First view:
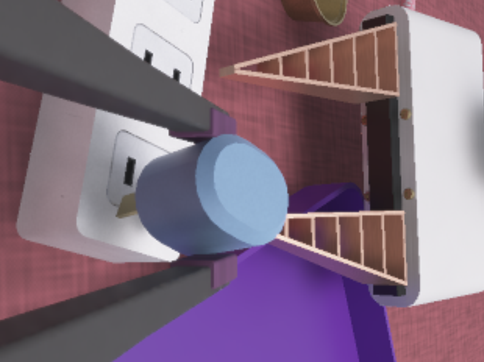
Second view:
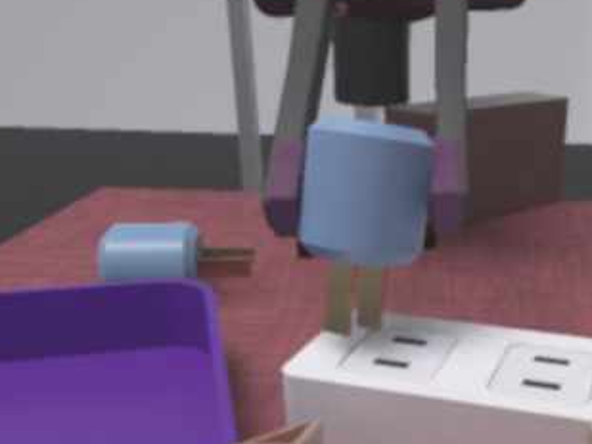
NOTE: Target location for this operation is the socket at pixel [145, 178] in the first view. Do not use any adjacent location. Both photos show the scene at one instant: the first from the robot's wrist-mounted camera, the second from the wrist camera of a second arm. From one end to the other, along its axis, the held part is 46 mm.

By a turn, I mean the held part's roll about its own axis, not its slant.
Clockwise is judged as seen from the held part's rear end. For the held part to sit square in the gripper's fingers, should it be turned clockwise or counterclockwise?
counterclockwise

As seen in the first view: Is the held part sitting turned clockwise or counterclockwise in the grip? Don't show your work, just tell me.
clockwise

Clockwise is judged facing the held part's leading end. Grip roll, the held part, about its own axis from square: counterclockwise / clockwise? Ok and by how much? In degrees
27° counterclockwise
